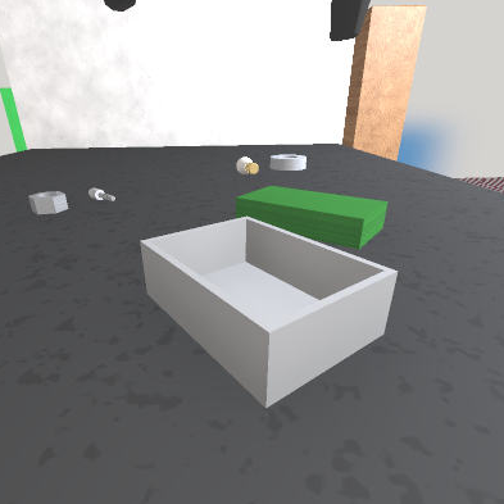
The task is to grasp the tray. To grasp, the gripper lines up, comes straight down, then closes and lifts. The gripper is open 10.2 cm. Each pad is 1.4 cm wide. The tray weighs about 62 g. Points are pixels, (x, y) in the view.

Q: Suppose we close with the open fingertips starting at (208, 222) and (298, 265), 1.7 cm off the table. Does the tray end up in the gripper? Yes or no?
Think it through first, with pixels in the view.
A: Way in: a finger hits the tray at (303, 237).
Answer: No
